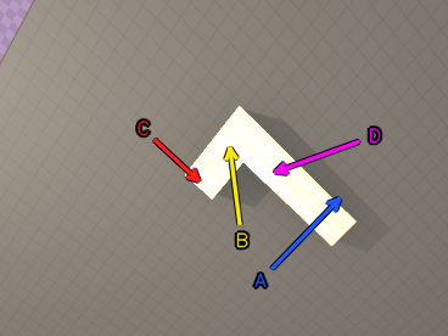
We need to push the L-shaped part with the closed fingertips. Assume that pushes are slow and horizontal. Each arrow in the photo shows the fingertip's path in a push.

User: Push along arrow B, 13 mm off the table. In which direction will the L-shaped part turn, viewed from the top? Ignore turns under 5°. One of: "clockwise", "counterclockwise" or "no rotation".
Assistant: clockwise
